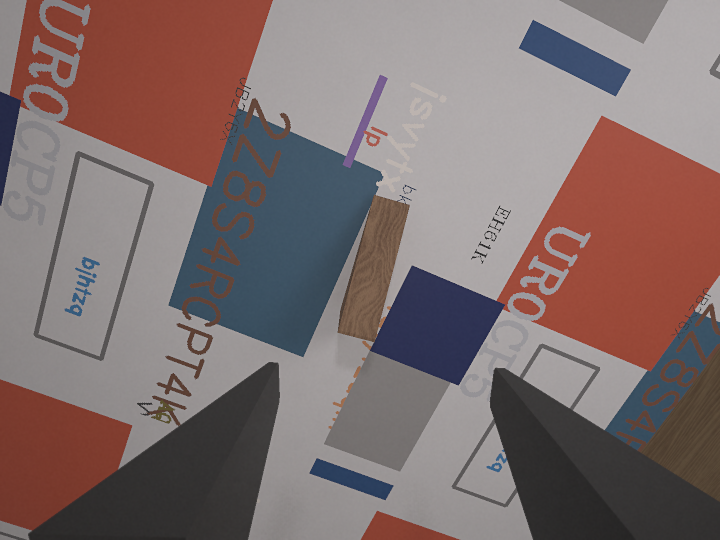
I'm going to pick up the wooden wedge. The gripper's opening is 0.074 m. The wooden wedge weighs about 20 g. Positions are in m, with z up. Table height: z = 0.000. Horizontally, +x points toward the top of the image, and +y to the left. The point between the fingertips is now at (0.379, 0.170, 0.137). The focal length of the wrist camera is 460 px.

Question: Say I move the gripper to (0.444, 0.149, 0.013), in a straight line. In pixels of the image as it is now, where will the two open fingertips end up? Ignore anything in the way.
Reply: (349, 158) and (481, 161)

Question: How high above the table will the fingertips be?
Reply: 0.013 m

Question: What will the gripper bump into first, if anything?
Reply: Nothing

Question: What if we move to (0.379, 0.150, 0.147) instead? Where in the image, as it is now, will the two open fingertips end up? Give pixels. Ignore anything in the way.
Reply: (336, 397) and (562, 403)

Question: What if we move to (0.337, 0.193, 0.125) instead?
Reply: (233, 455) and (417, 460)
